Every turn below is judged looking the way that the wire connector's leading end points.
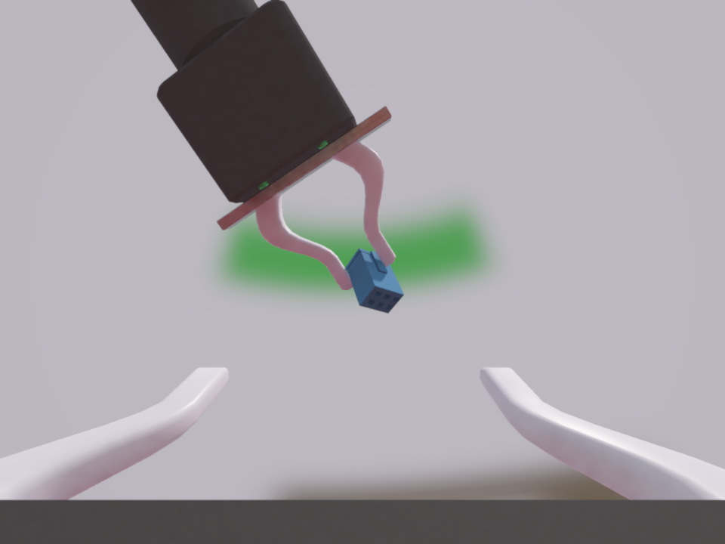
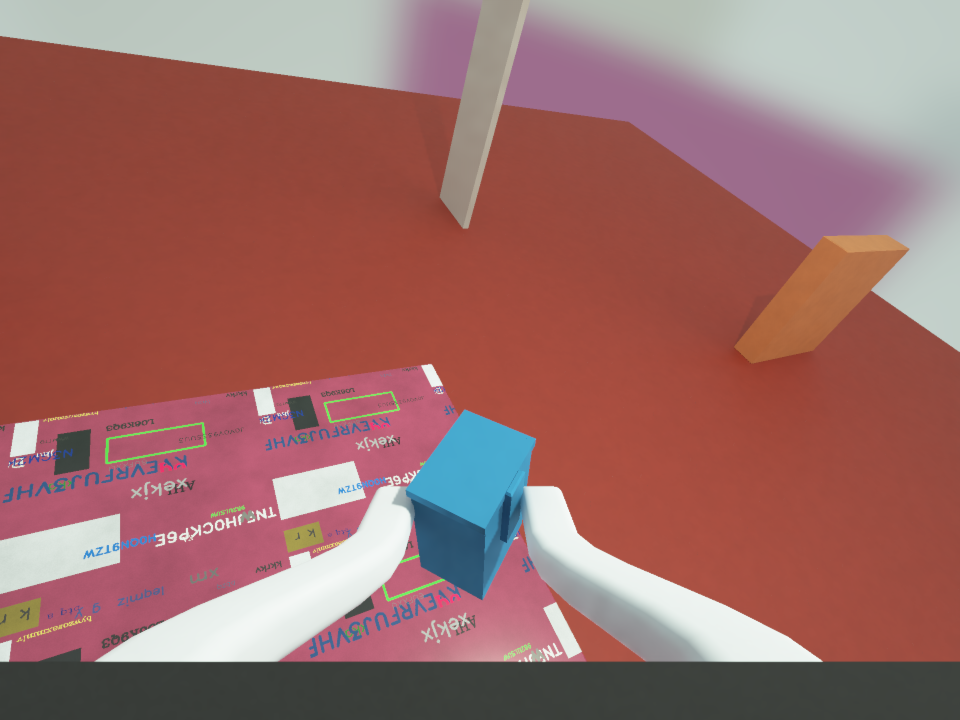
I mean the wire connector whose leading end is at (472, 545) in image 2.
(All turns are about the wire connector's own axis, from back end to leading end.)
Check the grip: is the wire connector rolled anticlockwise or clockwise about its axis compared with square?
Clockwise

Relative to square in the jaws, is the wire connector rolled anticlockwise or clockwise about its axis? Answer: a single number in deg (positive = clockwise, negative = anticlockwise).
28

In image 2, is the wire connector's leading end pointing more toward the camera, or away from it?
Away
